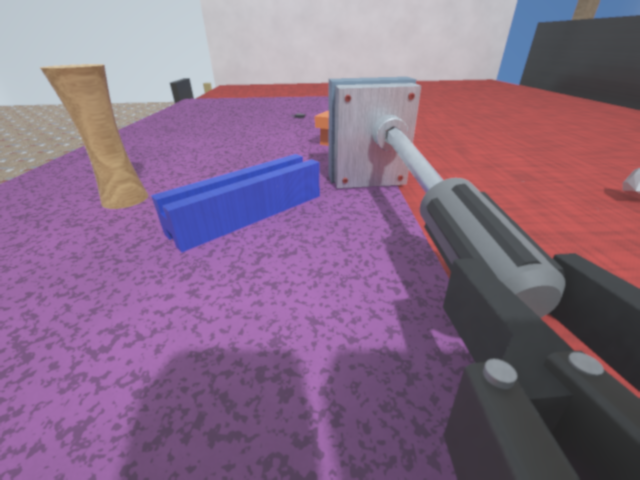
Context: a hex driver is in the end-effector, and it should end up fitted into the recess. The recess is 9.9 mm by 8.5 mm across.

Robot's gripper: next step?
Swing the hex driver's rear end 6° up in the image, pivoting on its tip. Shift the hex driver 1.0 mm down in the image. Then push it straight in.
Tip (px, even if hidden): (394,134)
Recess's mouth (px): (392,135)
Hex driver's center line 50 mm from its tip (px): (422,171)
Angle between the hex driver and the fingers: 11°
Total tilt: 6°
